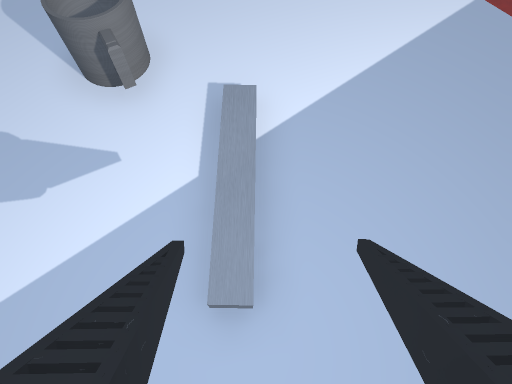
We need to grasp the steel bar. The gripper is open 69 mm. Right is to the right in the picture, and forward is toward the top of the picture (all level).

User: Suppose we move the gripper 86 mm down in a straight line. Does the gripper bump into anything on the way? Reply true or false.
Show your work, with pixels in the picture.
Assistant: Path of the gripper's tip: (271, 245) to (262, 284)
Height above the table: 148 mm to 62 mm
Nothing is in the way.
Answer: false
